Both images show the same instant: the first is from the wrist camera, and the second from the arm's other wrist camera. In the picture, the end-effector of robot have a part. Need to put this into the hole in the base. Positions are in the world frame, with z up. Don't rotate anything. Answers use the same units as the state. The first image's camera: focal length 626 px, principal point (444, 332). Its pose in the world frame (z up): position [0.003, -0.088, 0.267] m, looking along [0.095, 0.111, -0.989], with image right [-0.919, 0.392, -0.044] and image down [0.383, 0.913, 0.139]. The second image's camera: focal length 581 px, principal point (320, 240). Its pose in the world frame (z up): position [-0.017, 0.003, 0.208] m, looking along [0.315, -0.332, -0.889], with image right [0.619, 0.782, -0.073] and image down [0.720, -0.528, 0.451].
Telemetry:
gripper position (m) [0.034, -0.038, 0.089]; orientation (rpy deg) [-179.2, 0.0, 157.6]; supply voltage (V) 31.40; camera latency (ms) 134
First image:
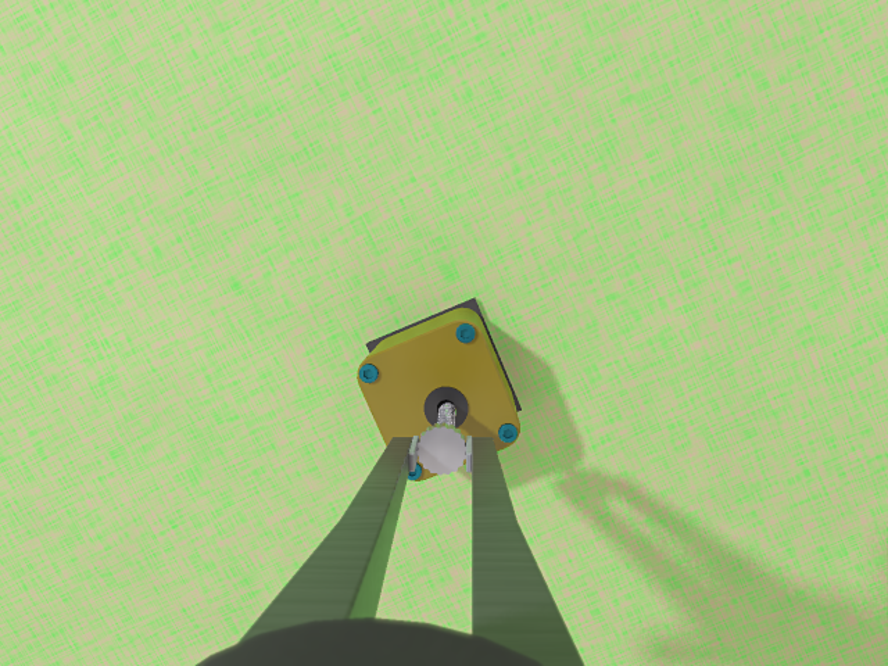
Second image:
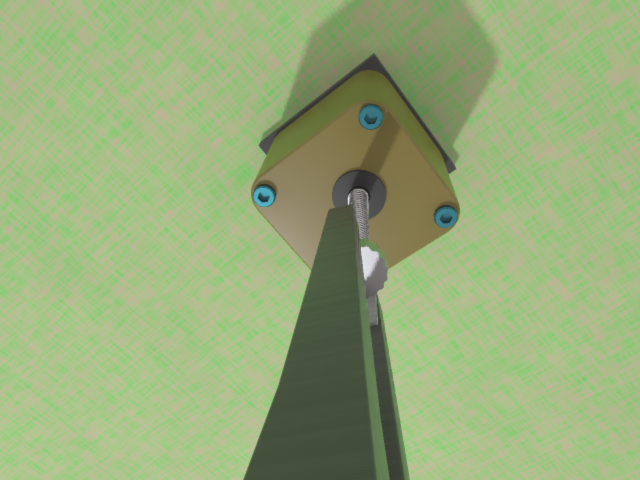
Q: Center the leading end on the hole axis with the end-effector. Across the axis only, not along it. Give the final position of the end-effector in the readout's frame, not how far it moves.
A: [0.035, -0.038, 0.089]
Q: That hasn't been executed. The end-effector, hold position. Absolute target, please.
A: [0.034, -0.038, 0.089]
